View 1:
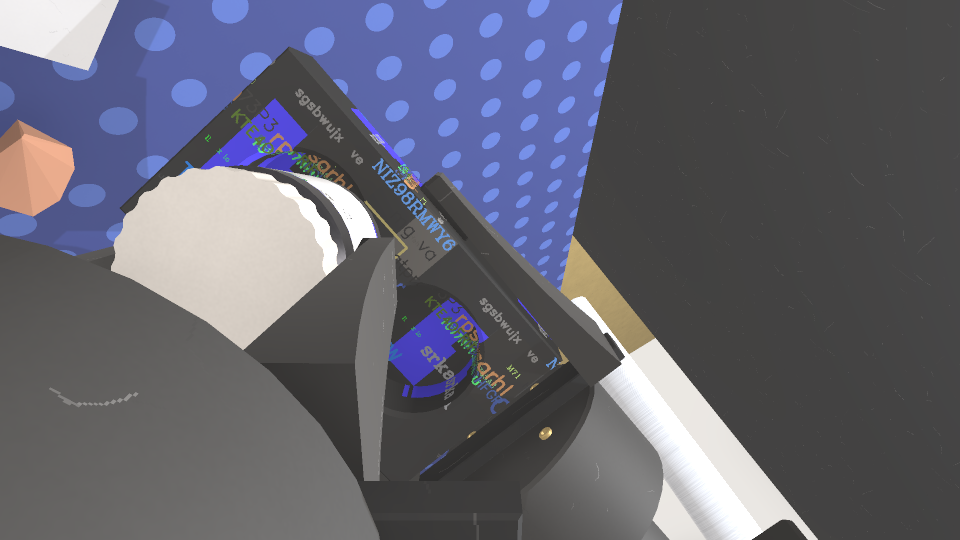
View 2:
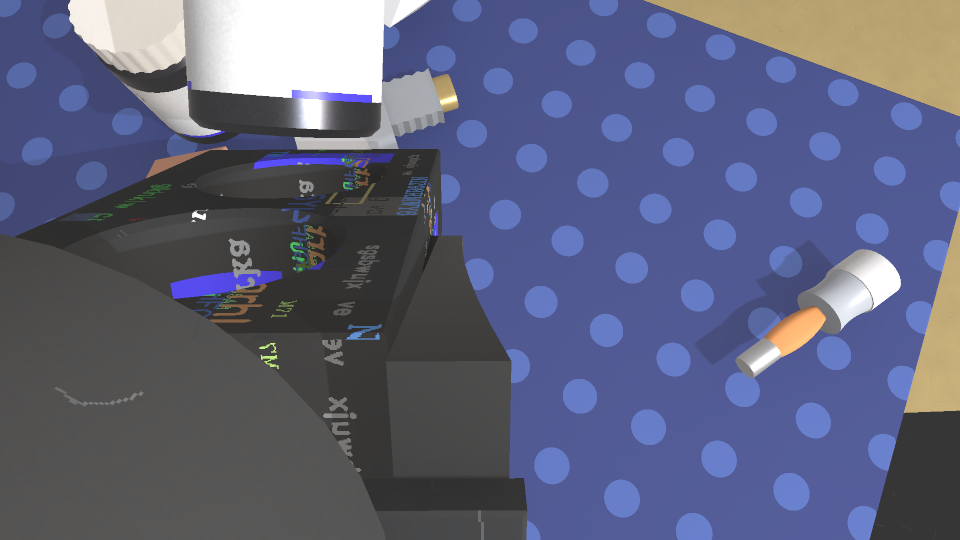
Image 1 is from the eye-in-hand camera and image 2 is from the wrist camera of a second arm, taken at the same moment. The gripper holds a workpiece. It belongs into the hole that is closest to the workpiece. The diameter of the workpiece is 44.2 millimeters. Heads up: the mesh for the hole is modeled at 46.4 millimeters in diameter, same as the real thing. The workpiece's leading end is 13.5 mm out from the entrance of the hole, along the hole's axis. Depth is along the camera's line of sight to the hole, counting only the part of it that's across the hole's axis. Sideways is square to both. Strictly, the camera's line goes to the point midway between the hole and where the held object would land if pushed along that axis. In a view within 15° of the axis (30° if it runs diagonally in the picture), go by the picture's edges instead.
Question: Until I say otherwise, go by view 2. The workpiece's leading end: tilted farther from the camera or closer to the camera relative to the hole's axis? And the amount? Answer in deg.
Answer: 4 degrees closer
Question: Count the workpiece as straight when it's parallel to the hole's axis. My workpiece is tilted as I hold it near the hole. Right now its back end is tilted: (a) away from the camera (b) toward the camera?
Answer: a
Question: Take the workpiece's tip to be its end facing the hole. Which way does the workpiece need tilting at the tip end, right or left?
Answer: Right
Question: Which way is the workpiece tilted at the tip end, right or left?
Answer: Left
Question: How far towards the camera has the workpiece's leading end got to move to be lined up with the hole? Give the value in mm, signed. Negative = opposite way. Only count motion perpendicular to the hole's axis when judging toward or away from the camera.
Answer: -11
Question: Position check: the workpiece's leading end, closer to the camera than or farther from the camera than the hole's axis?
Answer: closer
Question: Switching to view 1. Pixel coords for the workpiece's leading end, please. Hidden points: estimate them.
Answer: (310, 250)
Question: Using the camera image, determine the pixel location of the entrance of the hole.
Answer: (292, 224)
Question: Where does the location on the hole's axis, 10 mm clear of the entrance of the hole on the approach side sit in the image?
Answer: (283, 229)
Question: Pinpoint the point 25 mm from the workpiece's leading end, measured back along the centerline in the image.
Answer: (284, 257)
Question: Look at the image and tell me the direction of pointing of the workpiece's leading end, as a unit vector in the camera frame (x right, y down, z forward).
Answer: [-0.01, -0.10, 0.99]
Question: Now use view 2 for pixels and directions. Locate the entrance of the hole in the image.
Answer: (294, 175)
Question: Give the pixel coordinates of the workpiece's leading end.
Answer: (289, 129)
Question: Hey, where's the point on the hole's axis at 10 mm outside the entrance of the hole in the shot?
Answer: (290, 137)
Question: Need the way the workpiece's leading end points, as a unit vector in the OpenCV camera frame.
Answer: [-0.08, 0.96, 0.27]
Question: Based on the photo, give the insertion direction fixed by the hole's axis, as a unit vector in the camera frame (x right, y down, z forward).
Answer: [0.00, 0.93, 0.36]
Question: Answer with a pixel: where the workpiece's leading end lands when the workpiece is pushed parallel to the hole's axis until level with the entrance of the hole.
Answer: (295, 184)
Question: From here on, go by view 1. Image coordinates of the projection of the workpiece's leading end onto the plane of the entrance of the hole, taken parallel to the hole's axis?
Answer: (321, 242)
